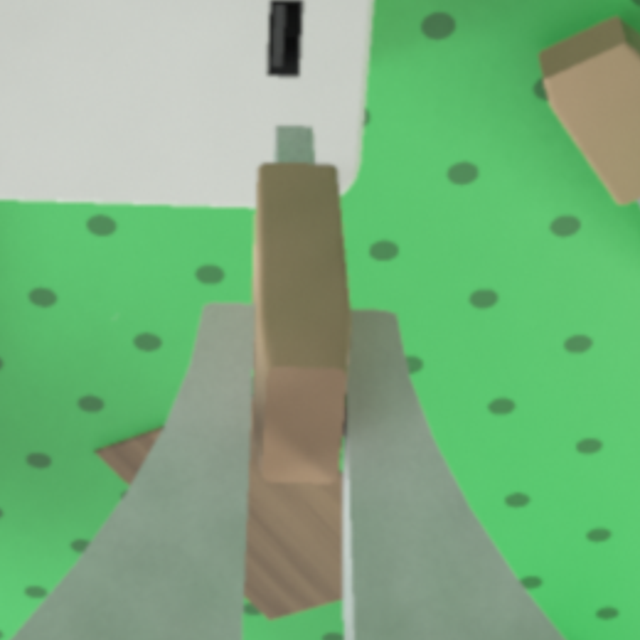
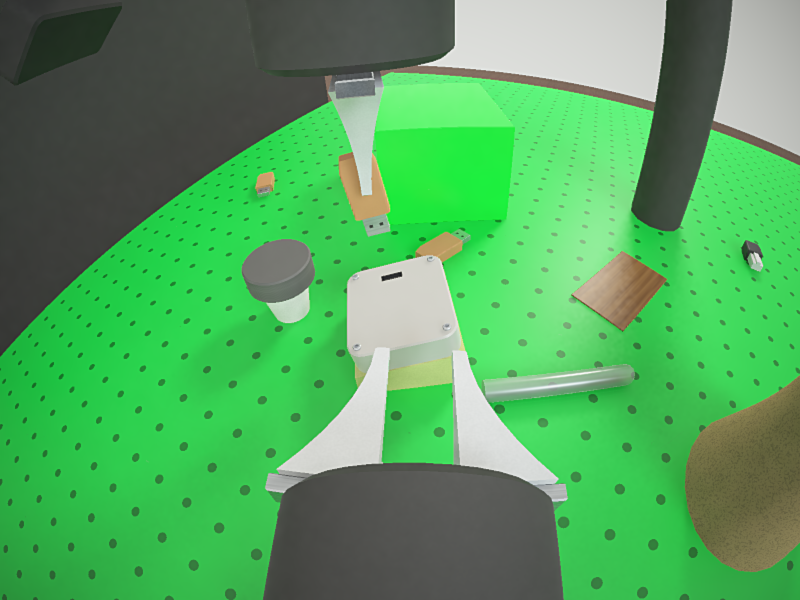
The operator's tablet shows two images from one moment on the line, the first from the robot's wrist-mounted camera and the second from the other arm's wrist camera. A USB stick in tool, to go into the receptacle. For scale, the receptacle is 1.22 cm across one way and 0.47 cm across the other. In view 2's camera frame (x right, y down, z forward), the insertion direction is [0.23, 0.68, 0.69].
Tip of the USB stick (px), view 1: (291, 167)
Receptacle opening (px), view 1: (284, 38)
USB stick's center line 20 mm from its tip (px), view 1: (296, 267)
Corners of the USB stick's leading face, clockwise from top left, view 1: (274, 124), (313, 125), (307, 208), (271, 207)
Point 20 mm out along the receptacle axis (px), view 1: (286, 113)
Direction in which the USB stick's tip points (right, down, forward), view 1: [0.02, -0.52, 0.85]
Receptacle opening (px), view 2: (391, 276)
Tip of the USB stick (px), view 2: (379, 231)
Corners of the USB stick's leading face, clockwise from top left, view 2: (367, 232), (390, 226), (390, 231), (367, 237)
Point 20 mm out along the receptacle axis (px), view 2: (382, 249)
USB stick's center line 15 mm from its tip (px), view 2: (371, 207)
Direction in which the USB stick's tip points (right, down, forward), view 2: [0.23, 0.69, 0.69]
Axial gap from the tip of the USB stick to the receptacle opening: 0.031 m
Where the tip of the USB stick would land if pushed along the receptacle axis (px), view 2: (393, 275)
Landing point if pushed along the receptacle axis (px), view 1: (288, 45)

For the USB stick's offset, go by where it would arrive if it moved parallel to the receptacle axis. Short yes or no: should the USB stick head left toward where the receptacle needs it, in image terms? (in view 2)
Yes

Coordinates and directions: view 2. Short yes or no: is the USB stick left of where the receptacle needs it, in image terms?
No

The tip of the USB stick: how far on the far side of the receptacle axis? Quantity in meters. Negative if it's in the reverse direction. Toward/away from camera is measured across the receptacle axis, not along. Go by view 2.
0.000

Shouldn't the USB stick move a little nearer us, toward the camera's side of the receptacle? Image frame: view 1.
Yes

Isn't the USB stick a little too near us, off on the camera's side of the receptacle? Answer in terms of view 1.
No
